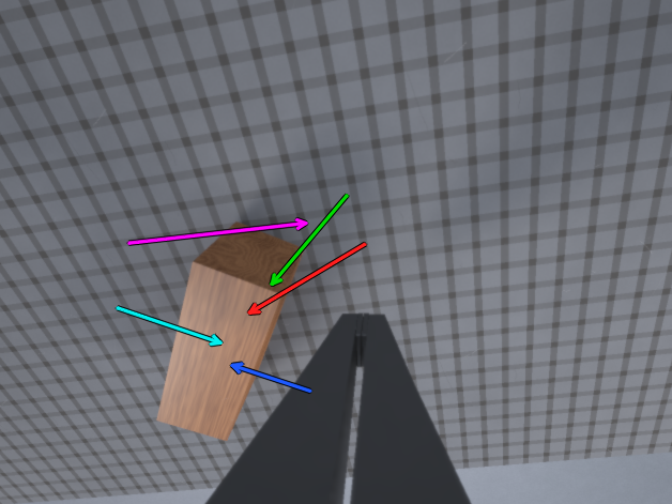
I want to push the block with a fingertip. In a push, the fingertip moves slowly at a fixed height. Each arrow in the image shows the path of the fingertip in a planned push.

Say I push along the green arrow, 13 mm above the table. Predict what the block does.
It slides along with almost no turn.
